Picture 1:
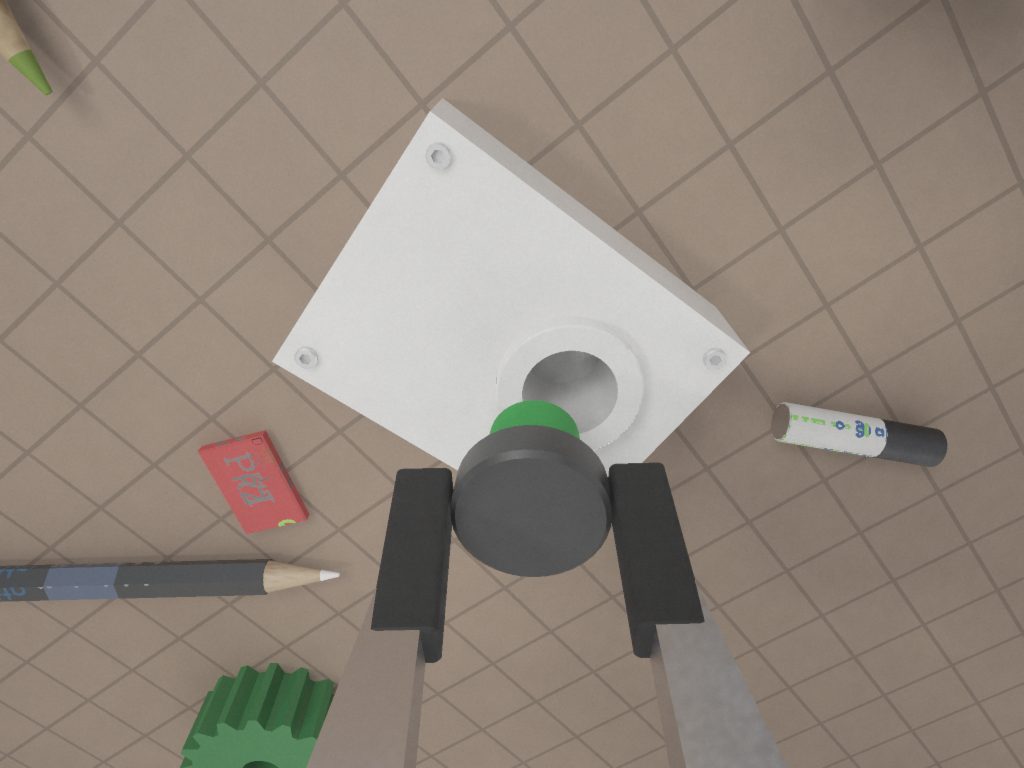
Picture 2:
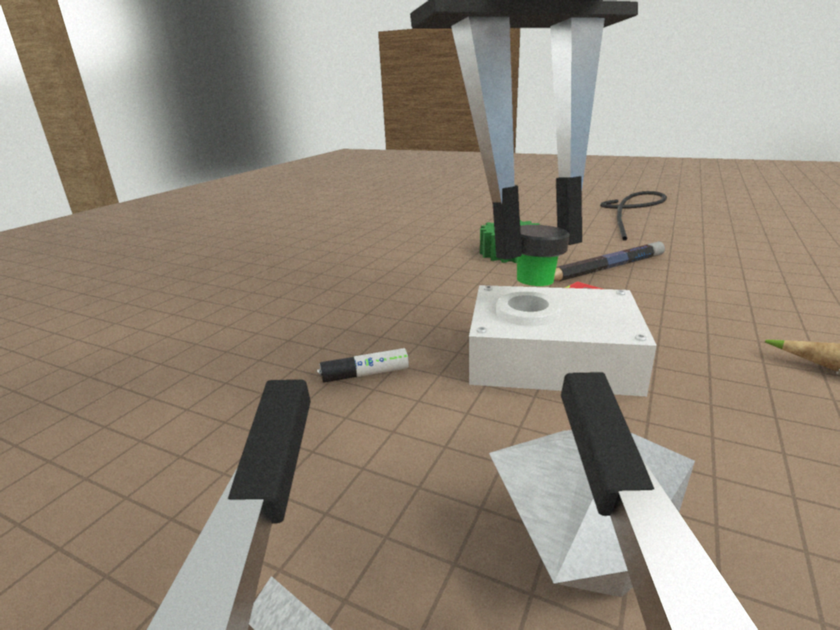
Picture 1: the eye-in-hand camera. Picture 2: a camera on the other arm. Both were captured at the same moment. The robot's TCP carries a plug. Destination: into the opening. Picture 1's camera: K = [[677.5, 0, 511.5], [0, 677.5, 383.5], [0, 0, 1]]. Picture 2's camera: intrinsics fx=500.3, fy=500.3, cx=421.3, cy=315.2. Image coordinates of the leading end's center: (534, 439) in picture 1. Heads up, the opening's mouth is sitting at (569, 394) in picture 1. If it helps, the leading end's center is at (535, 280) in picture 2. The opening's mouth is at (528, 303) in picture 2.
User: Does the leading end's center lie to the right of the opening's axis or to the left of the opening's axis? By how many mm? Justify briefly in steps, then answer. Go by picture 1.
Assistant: Leading end at (534, 439), opening at (569, 394)
Gap along the axis ≈ 9.0 mm
Pushed straight in, it lands at (533, 416)
Its miss has a component of 39.3 px to the left
Scale that way ≈ 4.66 px/mm
Offset = 39.3 / 4.66 = 8.4 mm
Final answer: 8.4 mm left
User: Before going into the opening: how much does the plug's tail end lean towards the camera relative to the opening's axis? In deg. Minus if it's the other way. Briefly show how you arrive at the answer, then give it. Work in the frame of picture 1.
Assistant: Leading end at (534, 439)
20 mm back along its center line: (531, 500)
If it were straight, that would be at (538, 499)
The difference has a component of 0.7 px further from the camera
At about 4.52 px/mm, that's 0.7 / 4.52 = 0.2 mm
Its tail end leans asin(0.2 / 20) = 1° that way, so its leading end points nearer to the camera
Final answer: -1
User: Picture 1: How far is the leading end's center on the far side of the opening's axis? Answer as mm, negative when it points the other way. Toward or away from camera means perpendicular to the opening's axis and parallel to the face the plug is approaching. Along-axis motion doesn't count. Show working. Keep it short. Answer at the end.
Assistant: Picture 1: leading end at (534, 439), opening at (569, 394)
Picture 2: leading end at (535, 280), opening at (528, 303)
Let g be the gap along the axis, d the offset away from picture 1's camera, and s the offset to the right in picture 1
s ≈ -8.4 mm
In picture 1 it looks 7.9 mm out along the axis: 0.48 g + 0.87 d + 0.05 s = 7.9
In picture 2 it looks 12.0 mm out along the axis: 0.91 g + 0.29 d - 0.29 s = 12.0
Solving: g = 9.1 mm, d = 4.6 mm
Final answer: 4.6
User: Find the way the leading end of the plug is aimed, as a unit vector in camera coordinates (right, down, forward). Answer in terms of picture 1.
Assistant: [0.06, -0.48, 0.88]
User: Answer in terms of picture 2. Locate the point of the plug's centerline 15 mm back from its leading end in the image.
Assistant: (538, 251)
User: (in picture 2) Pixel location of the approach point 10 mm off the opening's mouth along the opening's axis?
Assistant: (529, 284)
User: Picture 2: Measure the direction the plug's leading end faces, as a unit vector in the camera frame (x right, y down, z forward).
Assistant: [-0.01, 0.92, 0.39]
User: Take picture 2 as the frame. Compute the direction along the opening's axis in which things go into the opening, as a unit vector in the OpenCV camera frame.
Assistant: [0.04, 0.90, 0.43]
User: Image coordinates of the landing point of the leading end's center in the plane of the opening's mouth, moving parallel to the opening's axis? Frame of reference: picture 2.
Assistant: (533, 296)
